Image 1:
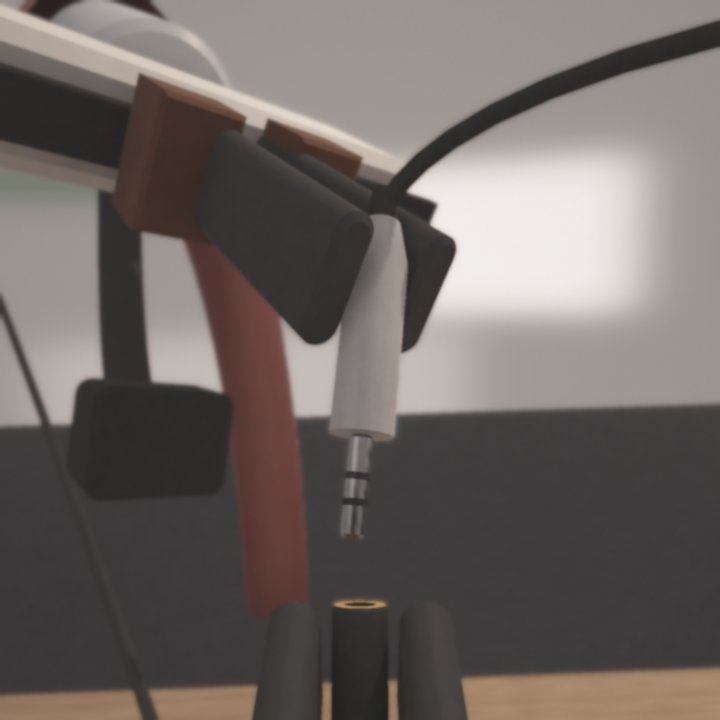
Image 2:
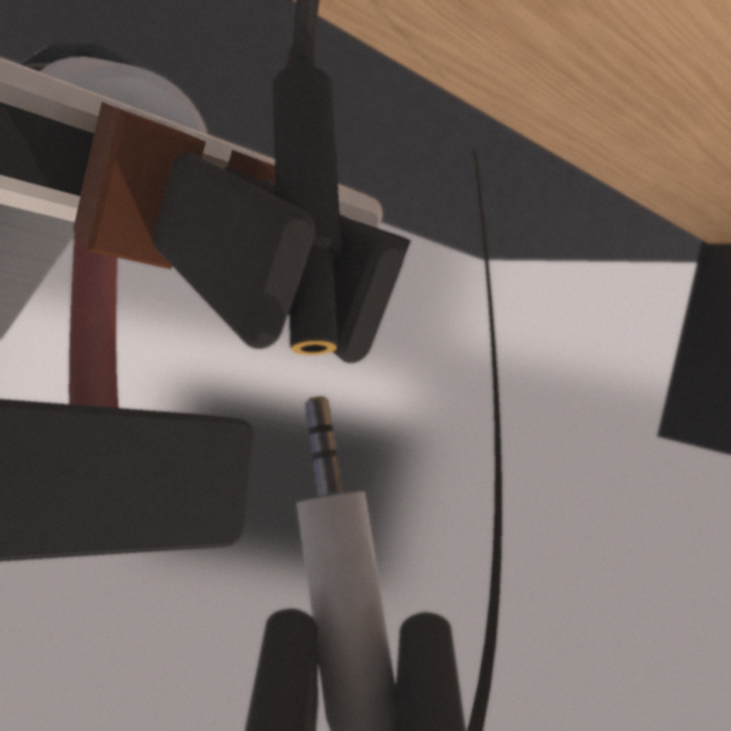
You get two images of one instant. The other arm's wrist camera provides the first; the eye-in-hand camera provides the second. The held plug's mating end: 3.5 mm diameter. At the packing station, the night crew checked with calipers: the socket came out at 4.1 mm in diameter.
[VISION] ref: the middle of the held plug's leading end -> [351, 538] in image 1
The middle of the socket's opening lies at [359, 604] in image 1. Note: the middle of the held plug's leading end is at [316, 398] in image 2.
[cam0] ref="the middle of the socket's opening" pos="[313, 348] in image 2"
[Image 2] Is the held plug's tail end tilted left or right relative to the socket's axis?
right
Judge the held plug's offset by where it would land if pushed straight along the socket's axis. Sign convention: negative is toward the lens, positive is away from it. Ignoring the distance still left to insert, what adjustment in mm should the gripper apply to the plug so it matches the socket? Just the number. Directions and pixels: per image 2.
2.0
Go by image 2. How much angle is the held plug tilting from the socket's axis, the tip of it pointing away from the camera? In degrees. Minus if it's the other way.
-1
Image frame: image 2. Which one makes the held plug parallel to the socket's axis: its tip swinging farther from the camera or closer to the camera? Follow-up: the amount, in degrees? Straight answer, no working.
farther, 1°
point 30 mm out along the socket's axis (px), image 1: [359, 376]
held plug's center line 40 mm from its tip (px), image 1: [377, 267]
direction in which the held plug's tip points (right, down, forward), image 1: [-0.09, 0.95, -0.29]
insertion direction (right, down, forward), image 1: [0.00, 0.97, -0.25]
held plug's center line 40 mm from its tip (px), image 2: [361, 706]
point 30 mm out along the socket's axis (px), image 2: [322, 559]
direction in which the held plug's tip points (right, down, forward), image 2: [-0.16, -0.95, 0.25]
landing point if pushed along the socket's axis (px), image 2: [313, 344]
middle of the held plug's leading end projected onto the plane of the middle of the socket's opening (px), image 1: [351, 602]
